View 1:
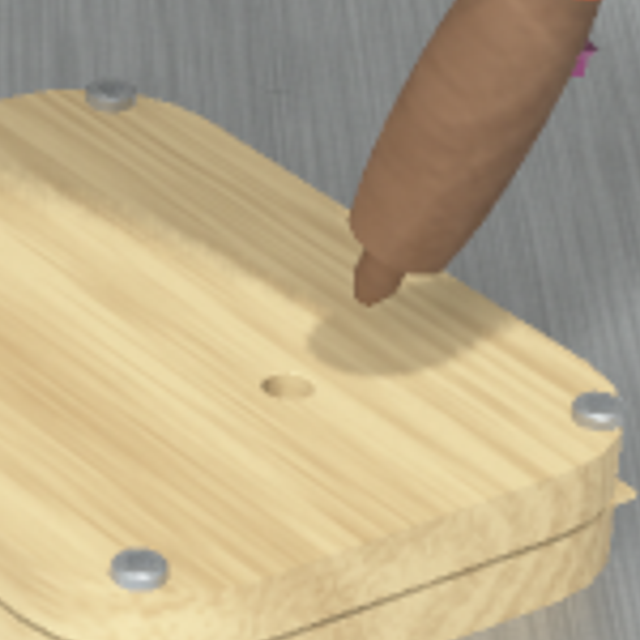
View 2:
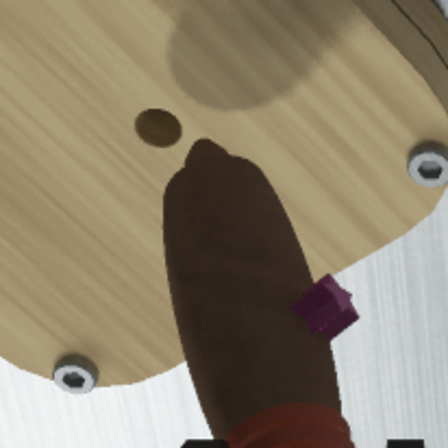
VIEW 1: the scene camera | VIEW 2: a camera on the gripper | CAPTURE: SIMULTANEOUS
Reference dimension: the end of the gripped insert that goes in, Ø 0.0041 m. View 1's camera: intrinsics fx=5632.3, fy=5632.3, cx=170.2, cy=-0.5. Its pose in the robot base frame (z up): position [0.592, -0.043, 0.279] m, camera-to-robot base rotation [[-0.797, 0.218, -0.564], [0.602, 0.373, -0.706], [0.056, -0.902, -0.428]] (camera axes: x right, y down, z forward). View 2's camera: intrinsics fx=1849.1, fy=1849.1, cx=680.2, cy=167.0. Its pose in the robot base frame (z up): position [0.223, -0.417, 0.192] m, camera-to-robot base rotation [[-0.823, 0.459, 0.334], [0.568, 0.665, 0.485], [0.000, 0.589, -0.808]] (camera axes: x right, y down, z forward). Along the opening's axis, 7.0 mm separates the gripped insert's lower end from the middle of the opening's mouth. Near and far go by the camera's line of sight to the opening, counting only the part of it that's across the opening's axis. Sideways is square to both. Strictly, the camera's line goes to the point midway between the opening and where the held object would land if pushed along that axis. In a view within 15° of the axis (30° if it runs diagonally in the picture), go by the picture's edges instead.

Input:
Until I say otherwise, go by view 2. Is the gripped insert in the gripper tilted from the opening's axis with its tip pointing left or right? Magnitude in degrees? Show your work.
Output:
Tip at (202, 145)
30 mm back along its center line: (267, 381)
If it were straight, that would be at (123, 365)
The difference has a component of 141.0 px right
At about 12.71 px/mm, that's 141.0 / 12.71 = 11.1 mm
Its back end leans asin(11.1 / 30) = 22° that way, so its tip points left
Final answer: Left, 22 degrees

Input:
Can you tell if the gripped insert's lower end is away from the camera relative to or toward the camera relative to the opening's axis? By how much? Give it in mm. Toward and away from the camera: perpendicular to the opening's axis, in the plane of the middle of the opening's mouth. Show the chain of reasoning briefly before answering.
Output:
View 2: tip at (202, 145), opening at (158, 128)
View 1: tip at (364, 299), opening at (288, 385)
Let g be the gap along the axis, d the offset away from view 2's camera, and s the offset to the right in view 2
s ≈ 4.4 mm
In view 2 it looks 0.1 mm out along the axis: 0.61 g + 0.79 d - 0.02 s = 0.1
In view 1 it looks 7.8 mm out along the axis: 0.87 g - 0.46 d - 0.16 s = 7.8
Solving: g = 7.0 mm, d = -5.2 mm
Final answer: Toward, 5.2 mm

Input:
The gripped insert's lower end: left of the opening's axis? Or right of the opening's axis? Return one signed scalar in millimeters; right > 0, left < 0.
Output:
4.4
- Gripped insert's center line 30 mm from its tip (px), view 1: (518, 26)
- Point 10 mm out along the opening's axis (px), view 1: (295, 282)
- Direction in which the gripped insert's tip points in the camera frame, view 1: [-0.41, 0.77, 0.49]
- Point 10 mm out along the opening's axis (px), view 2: (133, 190)
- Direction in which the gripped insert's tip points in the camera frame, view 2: [-0.35, -0.65, 0.68]
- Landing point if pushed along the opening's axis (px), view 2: (218, 103)
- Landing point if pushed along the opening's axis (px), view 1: (358, 371)
